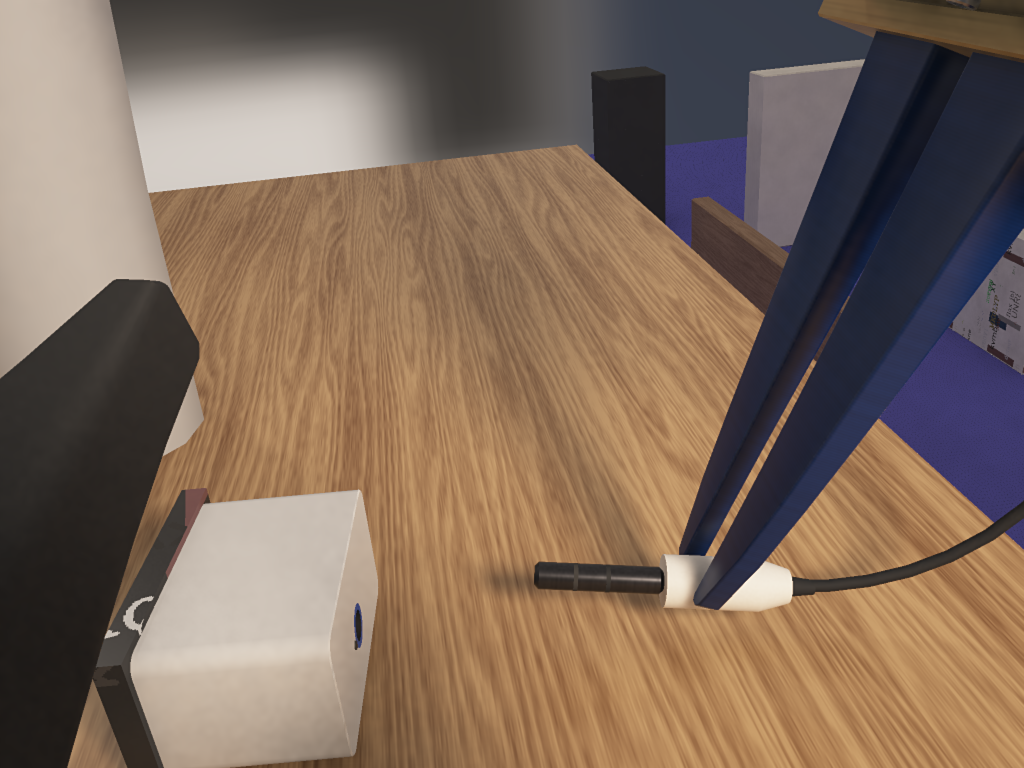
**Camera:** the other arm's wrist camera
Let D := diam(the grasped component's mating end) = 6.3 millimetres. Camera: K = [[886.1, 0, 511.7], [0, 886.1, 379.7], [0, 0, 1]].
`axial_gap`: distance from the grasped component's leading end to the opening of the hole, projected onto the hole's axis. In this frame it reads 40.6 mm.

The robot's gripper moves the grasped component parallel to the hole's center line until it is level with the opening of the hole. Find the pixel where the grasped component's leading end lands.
[361, 590]
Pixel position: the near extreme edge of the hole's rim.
[355, 625]
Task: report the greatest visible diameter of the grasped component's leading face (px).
19
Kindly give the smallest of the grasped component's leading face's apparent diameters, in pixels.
1
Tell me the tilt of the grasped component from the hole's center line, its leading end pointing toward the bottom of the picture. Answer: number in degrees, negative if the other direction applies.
-8
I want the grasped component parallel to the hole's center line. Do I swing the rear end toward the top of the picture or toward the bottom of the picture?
Up
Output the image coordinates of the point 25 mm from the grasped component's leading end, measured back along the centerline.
[641, 579]
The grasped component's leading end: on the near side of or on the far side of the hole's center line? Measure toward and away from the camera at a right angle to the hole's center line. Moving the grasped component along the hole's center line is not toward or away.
Far side
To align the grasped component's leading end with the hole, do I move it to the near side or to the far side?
Near side
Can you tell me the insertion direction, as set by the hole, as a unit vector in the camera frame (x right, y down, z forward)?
[-1.00, 0.09, 0.00]
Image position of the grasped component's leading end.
[534, 575]
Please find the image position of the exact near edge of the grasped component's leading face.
[534, 574]
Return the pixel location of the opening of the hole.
[358, 625]
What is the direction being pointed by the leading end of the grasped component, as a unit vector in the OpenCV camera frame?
[-1.00, -0.04, 0.00]
